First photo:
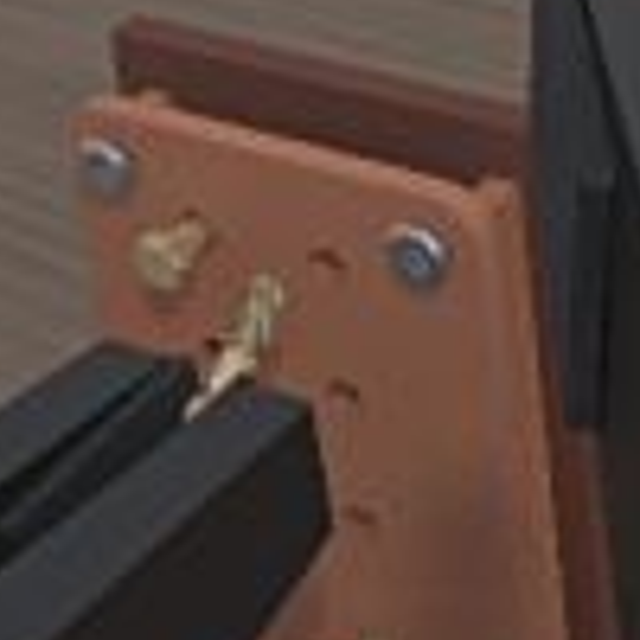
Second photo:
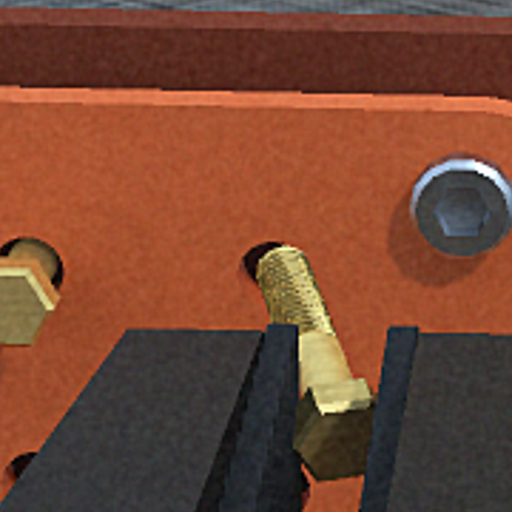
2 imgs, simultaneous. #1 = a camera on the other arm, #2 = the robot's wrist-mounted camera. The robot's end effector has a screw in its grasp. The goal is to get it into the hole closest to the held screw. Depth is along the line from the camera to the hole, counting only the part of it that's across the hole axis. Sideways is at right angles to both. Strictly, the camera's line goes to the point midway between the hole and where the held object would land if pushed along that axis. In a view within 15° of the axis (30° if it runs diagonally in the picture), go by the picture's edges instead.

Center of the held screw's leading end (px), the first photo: [266, 290]
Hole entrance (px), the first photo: [326, 269]
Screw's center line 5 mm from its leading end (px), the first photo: [248, 334]
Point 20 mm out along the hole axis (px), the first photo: [187, 390]
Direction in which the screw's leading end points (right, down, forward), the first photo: [0.29, -0.54, 0.79]
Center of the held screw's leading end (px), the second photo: [282, 268]
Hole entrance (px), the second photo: [273, 275]
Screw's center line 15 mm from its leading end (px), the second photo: [340, 431]
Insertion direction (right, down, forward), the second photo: [0.02, -0.27, 0.96]
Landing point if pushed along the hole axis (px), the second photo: [301, 205]
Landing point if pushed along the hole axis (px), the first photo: [336, 230]
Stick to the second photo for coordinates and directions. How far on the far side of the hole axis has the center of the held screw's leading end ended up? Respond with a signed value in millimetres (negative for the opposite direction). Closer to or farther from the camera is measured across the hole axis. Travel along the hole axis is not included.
-4.6
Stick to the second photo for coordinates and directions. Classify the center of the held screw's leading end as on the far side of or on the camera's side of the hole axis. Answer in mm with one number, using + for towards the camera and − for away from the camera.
+4.6
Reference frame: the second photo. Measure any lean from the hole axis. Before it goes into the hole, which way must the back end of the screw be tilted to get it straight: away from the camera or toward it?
The back end must be tilted 7° toward the camera.
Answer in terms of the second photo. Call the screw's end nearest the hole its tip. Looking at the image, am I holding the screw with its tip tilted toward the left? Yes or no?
Yes
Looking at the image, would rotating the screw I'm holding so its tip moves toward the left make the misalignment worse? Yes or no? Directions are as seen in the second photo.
Yes
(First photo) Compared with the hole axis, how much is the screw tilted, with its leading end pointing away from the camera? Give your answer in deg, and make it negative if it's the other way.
+4
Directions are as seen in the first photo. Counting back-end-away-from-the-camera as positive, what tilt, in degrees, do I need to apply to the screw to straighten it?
4 degrees
